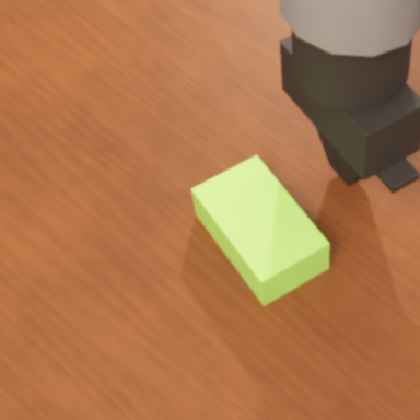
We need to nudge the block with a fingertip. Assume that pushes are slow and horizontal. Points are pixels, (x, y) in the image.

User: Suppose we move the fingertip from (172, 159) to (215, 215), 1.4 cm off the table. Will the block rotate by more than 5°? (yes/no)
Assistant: yes
